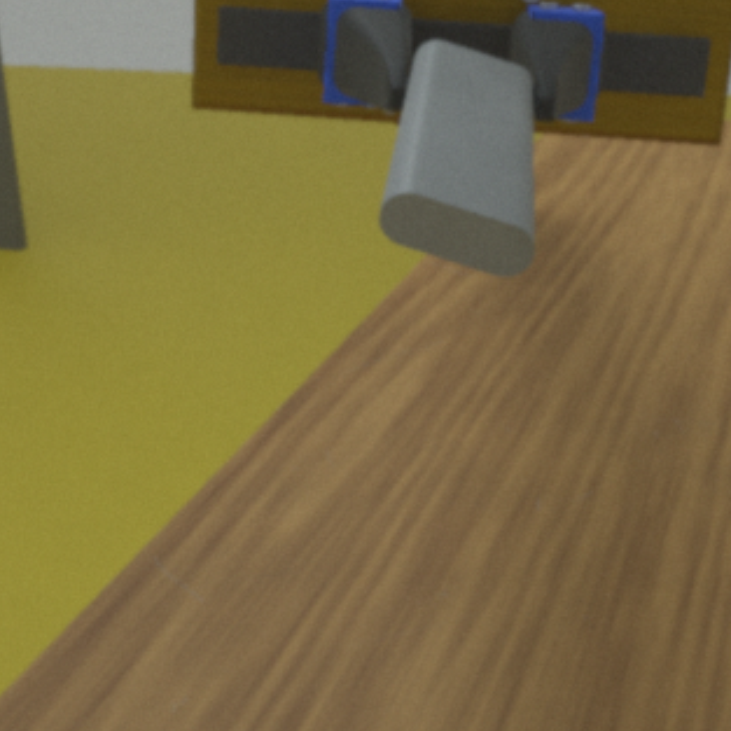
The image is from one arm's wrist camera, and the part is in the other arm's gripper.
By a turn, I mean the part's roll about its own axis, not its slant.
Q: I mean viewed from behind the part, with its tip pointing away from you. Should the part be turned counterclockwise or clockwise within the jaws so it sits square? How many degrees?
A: Clockwise, 14 deg
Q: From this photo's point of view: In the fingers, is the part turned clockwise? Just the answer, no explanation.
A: Yes
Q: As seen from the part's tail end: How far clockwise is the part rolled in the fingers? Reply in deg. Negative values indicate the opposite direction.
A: -14
